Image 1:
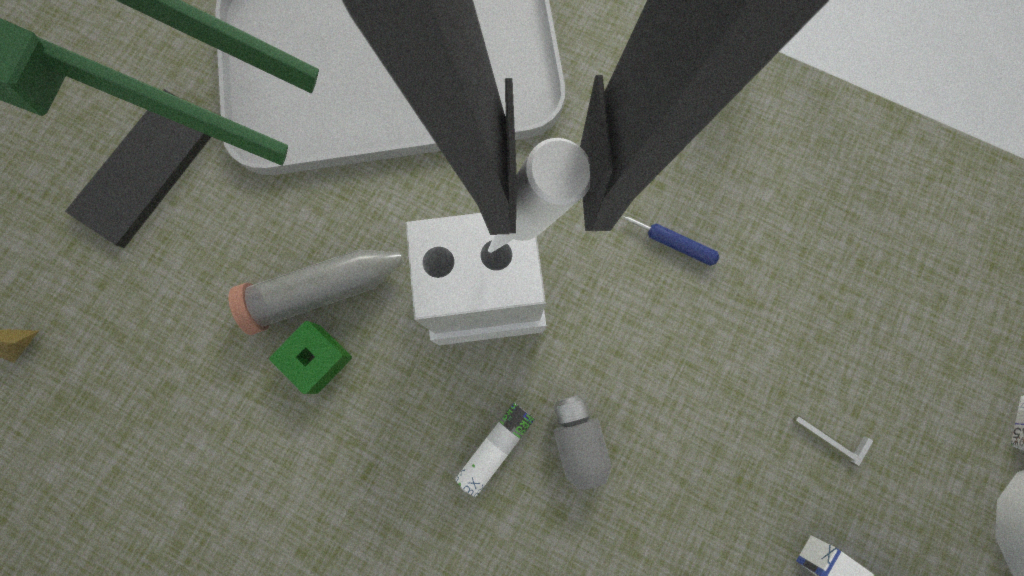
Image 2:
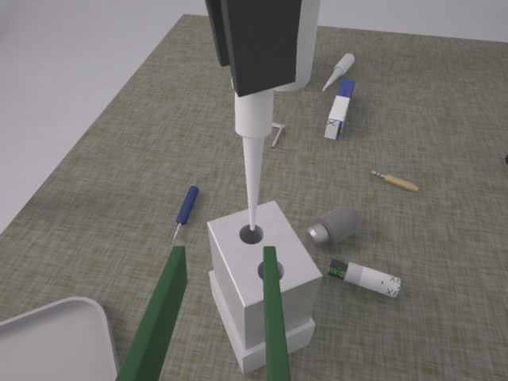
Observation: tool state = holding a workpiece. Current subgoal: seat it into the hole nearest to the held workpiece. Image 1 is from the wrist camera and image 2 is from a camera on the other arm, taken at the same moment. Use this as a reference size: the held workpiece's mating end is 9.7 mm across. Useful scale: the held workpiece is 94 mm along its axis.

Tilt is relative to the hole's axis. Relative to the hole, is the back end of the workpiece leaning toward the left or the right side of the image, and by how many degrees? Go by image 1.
Toward the right side, 12 degrees

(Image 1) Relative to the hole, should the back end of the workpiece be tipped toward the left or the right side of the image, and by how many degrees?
Toward the left side, 12 degrees

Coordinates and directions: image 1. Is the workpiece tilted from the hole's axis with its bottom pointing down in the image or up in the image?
Up

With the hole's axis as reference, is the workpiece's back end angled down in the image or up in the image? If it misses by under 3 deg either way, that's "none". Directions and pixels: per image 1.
Down

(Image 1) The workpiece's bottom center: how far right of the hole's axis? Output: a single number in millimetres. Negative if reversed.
-2.0

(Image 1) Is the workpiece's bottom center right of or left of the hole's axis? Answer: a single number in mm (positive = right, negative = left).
-2.0
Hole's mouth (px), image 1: [496, 254]
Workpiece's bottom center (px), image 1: [490, 250]
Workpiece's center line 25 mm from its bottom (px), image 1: [502, 236]
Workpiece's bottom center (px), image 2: [252, 229]
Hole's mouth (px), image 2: [251, 234]
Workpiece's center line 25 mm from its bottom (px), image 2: [252, 188]
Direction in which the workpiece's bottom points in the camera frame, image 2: [-0.01, 0.83, 0.56]
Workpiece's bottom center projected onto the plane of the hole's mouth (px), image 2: [252, 237]
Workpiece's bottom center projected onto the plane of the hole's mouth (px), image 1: [491, 254]

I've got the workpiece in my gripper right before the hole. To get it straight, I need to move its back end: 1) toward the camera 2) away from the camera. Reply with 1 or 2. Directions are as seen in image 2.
1

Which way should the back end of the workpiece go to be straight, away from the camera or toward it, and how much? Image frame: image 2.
Toward the camera, 13 degrees.
